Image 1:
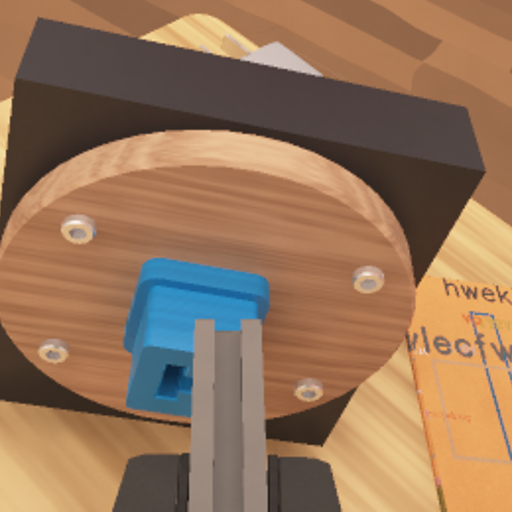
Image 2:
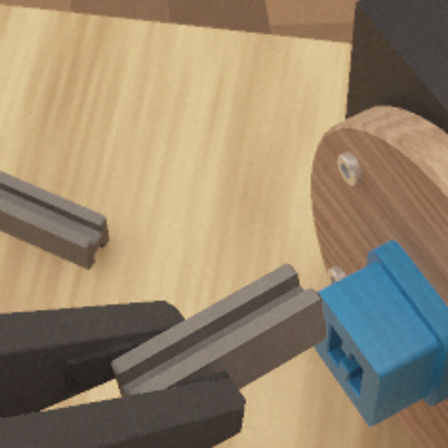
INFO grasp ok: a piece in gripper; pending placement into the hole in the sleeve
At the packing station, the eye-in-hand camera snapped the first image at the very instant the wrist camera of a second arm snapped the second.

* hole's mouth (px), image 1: [190, 385]
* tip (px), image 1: [227, 336]
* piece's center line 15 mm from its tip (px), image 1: [227, 442]
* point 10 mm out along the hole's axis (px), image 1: [185, 445]
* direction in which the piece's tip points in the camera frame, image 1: [-0.03, -0.61, 0.79]
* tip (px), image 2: [308, 299]
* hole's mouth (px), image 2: [344, 360]
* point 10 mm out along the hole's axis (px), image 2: [293, 387]
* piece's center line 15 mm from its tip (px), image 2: [223, 348]
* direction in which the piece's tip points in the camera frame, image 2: [0.84, -0.46, 0.30]
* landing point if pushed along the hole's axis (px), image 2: [355, 275]
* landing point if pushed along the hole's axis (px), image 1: [229, 287]

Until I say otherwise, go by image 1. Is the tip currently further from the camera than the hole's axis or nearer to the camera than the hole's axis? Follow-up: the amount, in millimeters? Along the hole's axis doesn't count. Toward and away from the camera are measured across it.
nearer, 26.4 mm

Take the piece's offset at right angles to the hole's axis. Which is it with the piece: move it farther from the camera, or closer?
Move it farther from the camera, 26.4 mm.

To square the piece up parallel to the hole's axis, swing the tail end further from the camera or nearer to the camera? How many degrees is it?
nearer, 1 degree

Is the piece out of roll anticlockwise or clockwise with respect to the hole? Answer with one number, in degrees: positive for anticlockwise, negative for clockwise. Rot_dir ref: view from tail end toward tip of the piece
13
